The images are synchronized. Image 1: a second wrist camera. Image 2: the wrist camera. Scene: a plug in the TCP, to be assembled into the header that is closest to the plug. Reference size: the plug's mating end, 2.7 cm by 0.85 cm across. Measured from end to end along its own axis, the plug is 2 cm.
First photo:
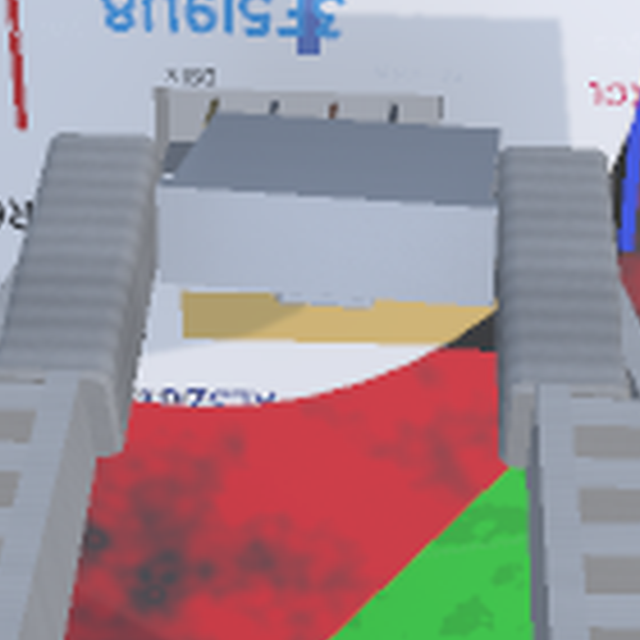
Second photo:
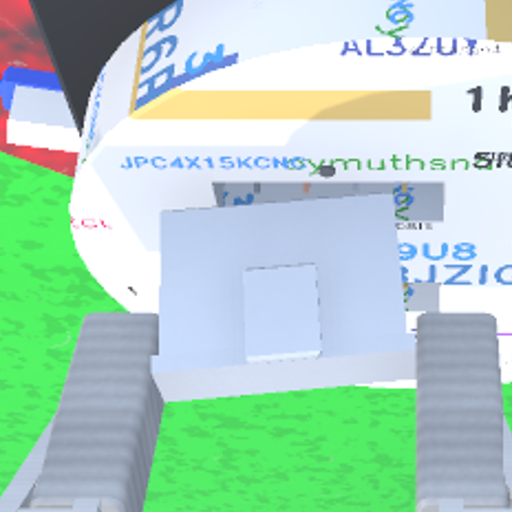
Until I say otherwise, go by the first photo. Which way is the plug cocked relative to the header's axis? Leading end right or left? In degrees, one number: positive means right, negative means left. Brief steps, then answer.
Leading end at (357, 161)
10 mm back along its center line: (341, 201)
If it were straight, that would be at (352, 206)
The difference has a component of 11.3 px left
At about 11.2 px/mm, that's 11.3 / 11.2 = 1.0 mm
Its tail end leans asin(1.0 / 10) = 6° that way, so its leading end points right
=> 6
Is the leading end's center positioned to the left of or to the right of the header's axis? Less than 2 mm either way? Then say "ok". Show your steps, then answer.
Leading end at (357, 161), header at (298, 135)
Gap along the axis ≈ 2.8 mm
Pushed straight in, it lands at (358, 149)
Its miss has a component of 61.3 px right
Scale that way ≈ 10.37 px/mm
Offset = 61.3 / 10.37 = 5.9 mm
=> right
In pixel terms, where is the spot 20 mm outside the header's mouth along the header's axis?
(280, 226)
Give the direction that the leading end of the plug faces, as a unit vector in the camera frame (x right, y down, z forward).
[0.11, -0.37, 0.92]
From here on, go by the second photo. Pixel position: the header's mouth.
(330, 202)
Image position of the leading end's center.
(280, 217)
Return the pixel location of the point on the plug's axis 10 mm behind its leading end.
(283, 294)
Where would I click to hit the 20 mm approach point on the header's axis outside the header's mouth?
(323, 355)
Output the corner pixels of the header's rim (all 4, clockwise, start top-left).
(211, 182), (445, 182), (443, 221), (221, 221)
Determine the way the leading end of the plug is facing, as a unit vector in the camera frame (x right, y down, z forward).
[-0.10, -0.84, 0.53]
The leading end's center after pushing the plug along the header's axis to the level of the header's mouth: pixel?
(281, 196)
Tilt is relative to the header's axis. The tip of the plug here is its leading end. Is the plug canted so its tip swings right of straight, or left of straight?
Left
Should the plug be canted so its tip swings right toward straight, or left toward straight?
Right
